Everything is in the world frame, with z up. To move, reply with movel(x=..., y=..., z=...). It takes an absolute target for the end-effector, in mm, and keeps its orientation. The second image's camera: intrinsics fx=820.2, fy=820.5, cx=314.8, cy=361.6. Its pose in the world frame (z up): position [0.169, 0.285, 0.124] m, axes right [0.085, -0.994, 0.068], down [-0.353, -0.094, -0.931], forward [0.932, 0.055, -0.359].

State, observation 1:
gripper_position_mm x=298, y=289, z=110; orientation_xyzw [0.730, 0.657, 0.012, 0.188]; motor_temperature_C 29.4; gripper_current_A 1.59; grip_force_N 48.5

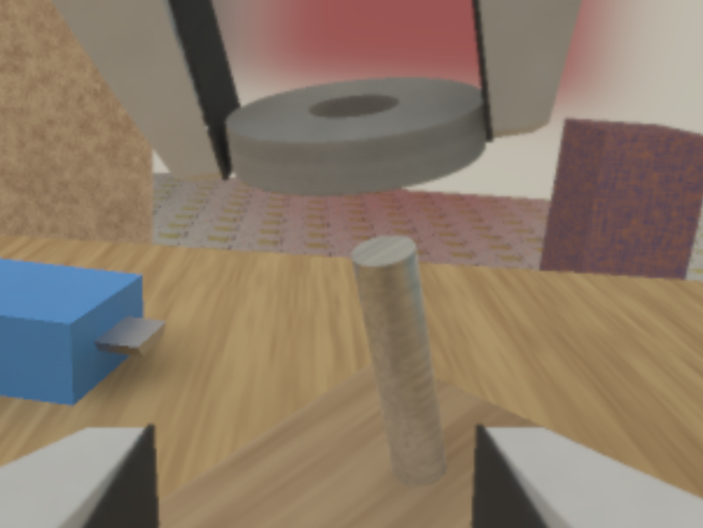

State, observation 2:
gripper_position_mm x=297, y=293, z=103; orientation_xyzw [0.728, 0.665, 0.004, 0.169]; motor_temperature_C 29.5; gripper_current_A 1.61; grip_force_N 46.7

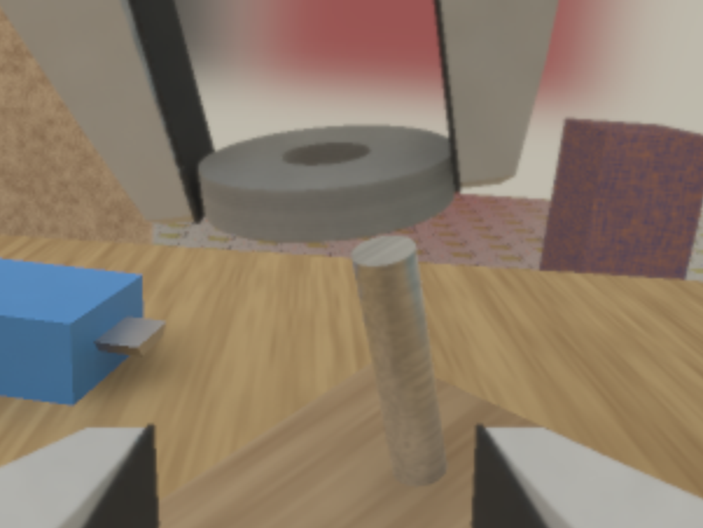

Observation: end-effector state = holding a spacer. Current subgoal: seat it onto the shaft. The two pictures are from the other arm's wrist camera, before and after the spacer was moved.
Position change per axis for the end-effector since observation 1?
x=-1, y=4, z=-7
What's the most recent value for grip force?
46.7 N
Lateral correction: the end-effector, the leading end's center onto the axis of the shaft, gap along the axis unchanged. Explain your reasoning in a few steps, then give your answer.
Now at x=297, y=293, z=103
Move by x=7, y=-6, z=3
x: 297 + 7 = 304
y: 293 - 6 = 287
z: 103 + 3 = 106
Final answer: movel(x=304, y=287, z=106)
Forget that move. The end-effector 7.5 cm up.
movel(x=297, y=293, z=178)
